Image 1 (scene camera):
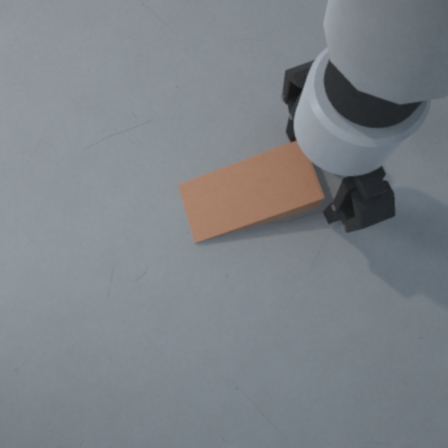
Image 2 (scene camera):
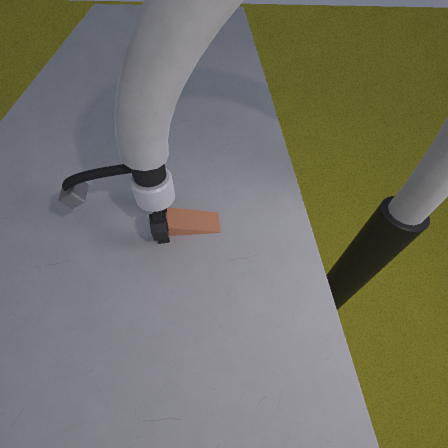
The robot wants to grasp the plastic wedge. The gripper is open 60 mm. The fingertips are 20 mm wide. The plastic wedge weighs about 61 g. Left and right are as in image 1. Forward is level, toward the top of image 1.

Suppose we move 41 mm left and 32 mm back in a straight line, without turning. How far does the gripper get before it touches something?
About 20 mm
